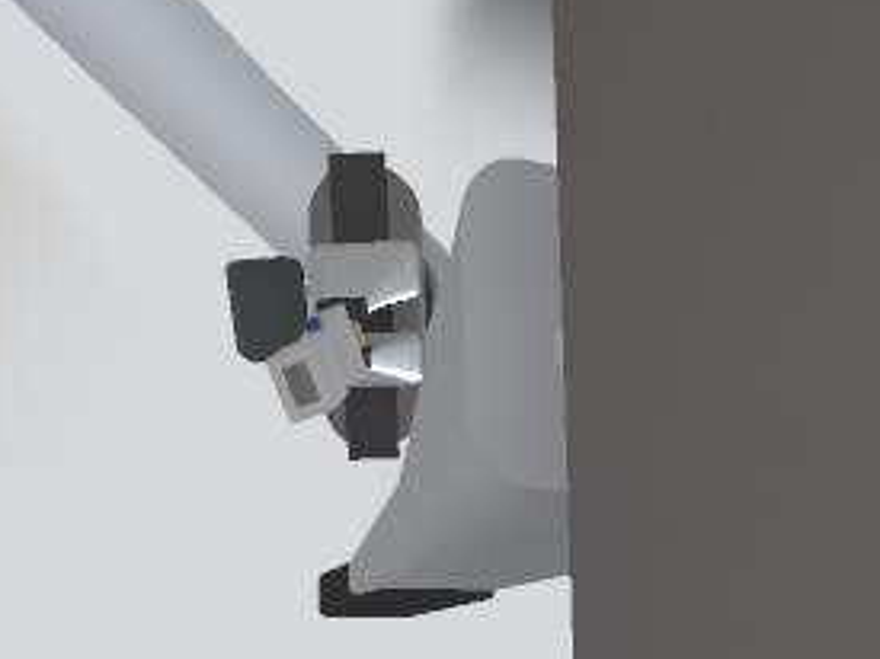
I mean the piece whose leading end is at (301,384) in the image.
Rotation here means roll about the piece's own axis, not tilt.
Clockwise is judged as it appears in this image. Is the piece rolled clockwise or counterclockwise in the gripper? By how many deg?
Counterclockwise, 17.2°
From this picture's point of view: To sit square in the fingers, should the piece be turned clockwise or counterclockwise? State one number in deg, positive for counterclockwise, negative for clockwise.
-17.2
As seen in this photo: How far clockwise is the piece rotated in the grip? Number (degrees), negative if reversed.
-17.2
